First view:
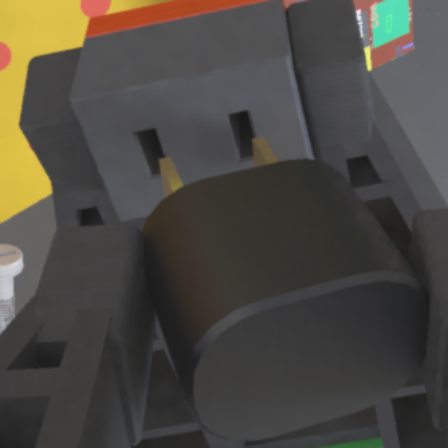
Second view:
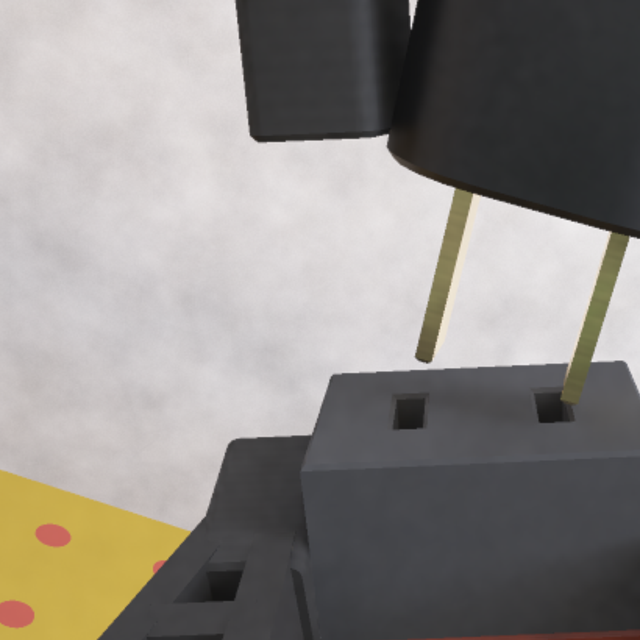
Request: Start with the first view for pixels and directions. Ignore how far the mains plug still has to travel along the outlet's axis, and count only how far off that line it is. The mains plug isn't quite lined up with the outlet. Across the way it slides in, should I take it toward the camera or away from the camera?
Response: toward
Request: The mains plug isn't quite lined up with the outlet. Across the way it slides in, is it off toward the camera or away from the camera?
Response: away
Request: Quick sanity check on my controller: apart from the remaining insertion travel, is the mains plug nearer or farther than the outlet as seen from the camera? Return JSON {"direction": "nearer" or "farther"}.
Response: {"direction": "farther"}
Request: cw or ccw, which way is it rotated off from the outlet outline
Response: cw
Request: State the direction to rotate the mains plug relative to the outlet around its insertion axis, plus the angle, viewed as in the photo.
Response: counterclockwise, 9°
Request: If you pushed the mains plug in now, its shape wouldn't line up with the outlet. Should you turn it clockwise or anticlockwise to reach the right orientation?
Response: Turn it anticlockwise.
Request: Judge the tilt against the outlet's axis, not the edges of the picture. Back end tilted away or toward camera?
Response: toward
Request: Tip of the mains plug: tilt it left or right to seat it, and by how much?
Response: Right by 16°
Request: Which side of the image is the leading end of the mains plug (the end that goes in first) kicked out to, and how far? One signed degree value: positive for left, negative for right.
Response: 16°
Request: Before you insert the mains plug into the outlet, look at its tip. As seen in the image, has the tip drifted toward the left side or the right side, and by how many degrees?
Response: The left side, 16 degrees
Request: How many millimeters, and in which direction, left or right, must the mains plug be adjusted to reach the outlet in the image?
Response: 2.1 mm, left
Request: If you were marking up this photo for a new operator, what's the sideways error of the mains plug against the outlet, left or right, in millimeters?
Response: Right, 2.1 mm
